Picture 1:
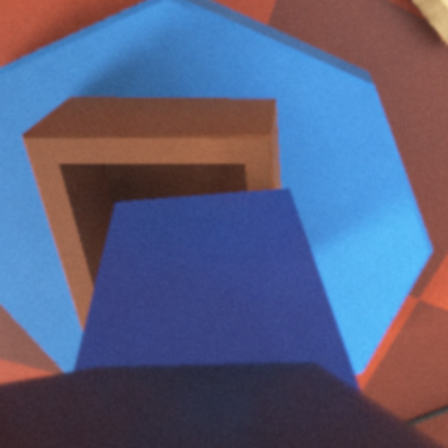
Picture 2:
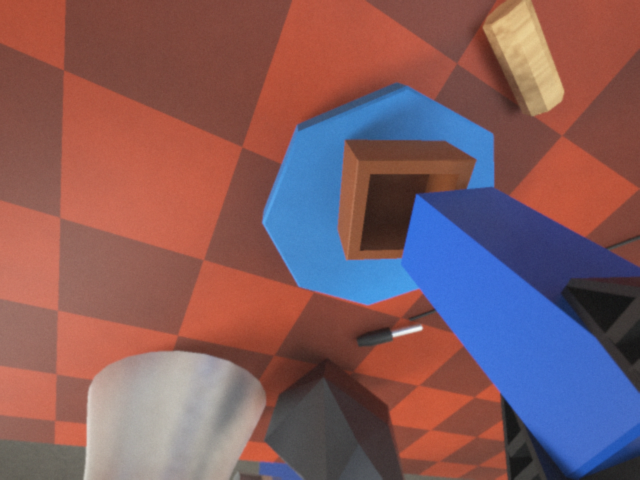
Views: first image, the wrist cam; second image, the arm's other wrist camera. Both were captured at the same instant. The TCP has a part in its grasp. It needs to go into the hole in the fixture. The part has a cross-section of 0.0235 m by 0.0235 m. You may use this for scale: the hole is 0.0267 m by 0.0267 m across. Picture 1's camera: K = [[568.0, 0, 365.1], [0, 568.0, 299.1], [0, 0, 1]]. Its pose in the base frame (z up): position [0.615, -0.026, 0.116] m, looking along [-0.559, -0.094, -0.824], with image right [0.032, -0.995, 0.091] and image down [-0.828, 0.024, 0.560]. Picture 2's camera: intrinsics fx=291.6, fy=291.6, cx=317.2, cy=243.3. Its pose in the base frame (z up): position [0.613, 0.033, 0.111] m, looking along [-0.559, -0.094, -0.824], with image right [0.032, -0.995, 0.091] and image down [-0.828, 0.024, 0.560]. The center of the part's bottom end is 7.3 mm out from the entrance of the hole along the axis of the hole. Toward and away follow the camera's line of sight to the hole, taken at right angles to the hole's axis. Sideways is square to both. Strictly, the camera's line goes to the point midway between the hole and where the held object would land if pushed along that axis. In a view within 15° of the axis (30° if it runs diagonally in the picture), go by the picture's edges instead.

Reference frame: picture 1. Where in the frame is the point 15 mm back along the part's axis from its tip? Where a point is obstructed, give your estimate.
(220, 322)

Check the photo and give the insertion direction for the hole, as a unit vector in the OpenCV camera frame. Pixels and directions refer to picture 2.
[-0.09, -0.56, 0.82]

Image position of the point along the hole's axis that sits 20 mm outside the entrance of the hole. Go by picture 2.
(432, 252)

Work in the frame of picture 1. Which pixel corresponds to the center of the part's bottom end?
(216, 264)

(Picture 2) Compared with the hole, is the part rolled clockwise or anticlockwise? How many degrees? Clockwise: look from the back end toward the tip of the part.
1 degree anticlockwise

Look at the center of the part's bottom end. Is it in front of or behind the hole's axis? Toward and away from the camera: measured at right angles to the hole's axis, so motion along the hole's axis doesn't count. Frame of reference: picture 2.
behind

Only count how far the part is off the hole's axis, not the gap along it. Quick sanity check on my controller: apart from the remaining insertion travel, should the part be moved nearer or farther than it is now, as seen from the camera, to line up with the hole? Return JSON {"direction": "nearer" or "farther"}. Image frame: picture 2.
{"direction": "nearer"}

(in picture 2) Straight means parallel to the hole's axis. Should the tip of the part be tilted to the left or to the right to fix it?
The tip should be tilted to the right.

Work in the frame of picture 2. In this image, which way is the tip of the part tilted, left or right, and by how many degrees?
Left, 6 degrees

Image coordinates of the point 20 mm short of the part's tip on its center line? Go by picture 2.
(491, 267)

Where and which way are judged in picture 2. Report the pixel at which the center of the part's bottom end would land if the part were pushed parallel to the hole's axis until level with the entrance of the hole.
(432, 214)

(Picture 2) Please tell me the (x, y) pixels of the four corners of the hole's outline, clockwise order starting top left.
(370, 173), (459, 173), (435, 248), (359, 250)

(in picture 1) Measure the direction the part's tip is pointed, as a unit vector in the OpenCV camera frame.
[-0.25, -0.55, 0.80]

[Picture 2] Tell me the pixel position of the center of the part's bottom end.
(442, 225)

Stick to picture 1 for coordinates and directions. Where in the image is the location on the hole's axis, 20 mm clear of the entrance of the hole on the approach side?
(138, 315)

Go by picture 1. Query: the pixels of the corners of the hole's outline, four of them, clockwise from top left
(58, 163), (245, 163), (258, 309), (100, 313)

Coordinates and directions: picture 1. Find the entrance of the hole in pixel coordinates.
(167, 243)

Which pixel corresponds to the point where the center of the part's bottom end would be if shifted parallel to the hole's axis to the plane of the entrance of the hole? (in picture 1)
(221, 242)

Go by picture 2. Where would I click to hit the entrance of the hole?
(406, 214)

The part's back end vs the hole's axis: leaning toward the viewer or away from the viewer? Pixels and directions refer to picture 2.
away

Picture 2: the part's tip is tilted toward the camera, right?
yes
